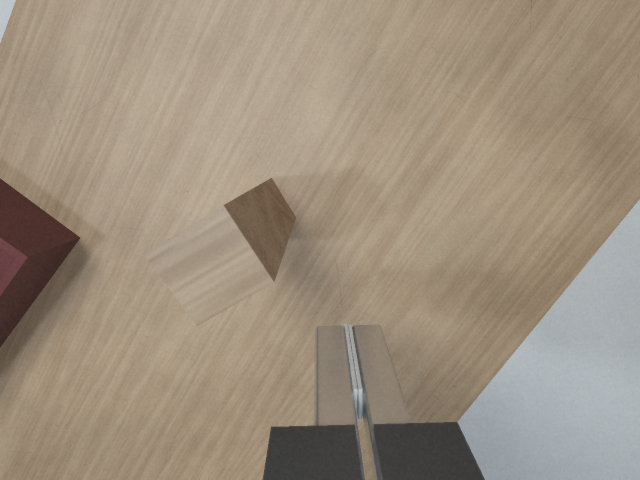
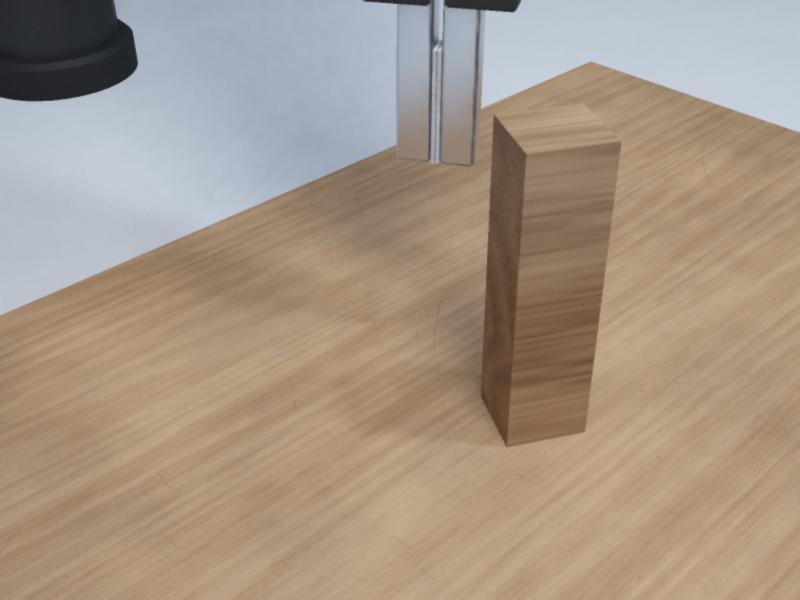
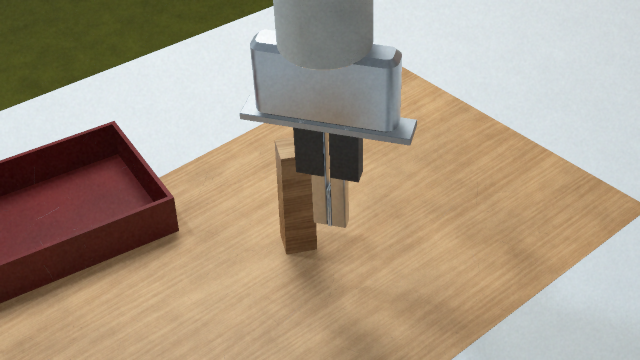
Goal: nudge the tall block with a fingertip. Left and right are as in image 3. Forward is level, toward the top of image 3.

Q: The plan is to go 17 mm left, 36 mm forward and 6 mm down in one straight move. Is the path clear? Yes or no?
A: No
